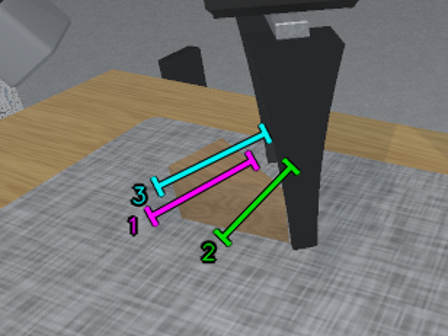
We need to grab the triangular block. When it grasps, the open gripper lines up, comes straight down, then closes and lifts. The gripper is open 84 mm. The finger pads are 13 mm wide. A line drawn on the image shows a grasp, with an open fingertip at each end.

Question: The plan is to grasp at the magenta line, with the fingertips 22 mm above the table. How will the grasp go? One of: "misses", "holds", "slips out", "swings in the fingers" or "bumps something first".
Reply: holds
